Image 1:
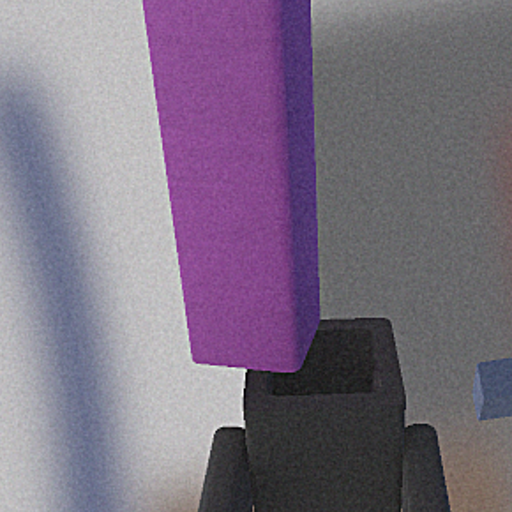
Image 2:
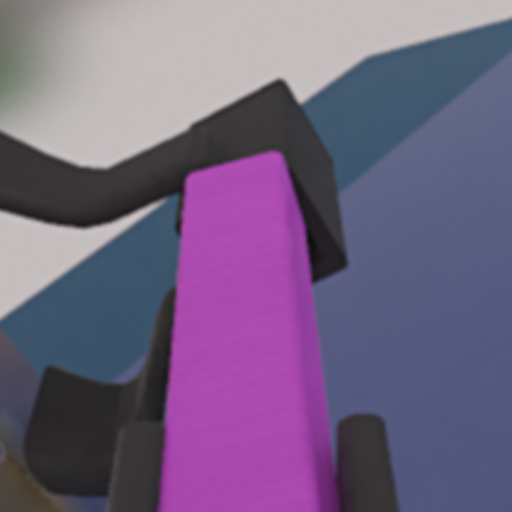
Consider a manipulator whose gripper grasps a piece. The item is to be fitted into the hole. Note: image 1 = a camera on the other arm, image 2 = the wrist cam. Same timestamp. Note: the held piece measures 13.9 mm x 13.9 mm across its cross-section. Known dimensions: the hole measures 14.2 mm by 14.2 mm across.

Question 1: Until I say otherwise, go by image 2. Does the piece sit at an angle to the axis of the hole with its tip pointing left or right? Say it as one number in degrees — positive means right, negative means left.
-1
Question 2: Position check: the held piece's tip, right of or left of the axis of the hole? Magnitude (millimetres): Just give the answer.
2.4 mm left
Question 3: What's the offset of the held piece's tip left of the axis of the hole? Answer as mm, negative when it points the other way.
2.4
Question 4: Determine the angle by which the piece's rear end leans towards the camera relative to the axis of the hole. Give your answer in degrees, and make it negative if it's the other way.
1
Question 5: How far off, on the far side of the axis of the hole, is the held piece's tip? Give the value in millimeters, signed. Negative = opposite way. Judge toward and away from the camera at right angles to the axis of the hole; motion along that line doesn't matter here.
-8.1
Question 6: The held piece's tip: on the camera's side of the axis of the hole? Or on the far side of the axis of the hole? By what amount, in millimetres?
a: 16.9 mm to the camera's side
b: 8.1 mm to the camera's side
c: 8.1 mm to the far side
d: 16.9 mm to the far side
b
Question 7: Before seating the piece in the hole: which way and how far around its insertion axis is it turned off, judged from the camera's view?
clockwise 13°
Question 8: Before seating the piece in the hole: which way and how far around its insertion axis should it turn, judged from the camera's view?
counterclockwise 13°
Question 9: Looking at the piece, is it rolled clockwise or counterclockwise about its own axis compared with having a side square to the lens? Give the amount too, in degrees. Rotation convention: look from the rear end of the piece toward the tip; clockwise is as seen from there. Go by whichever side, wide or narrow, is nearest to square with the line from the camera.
15° counterclockwise
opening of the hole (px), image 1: (322, 360)
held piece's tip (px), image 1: (258, 337)
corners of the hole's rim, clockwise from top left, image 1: (269, 331), (372, 328), (382, 392), (265, 396)
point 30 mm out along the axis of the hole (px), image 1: (316, 133)
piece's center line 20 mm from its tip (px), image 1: (246, 191)
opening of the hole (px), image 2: (262, 245)
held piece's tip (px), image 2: (246, 205)
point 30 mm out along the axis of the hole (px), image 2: (264, 373)
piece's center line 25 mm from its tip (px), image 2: (249, 305)
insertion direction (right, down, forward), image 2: [-0.06, -0.54, 0.84]
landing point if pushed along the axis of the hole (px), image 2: (246, 197)
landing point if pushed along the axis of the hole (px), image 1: (260, 353)
